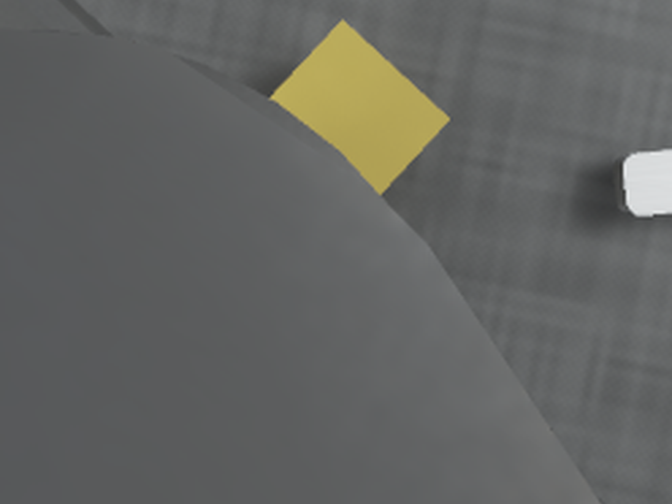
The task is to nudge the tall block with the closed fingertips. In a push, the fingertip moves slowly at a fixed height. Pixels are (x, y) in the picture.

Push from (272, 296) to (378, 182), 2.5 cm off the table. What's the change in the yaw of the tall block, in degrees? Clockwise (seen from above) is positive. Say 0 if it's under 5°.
-23
